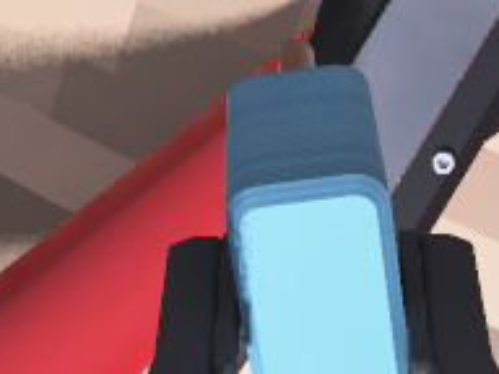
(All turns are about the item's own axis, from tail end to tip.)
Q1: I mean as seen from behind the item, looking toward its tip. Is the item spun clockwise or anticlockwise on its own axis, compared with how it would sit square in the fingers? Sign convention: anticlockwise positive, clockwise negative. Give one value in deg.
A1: +6
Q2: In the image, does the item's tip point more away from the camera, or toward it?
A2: Away
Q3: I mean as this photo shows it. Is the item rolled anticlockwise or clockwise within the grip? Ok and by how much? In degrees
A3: 6° anticlockwise
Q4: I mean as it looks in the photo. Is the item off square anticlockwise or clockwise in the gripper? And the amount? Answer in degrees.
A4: 6° anticlockwise
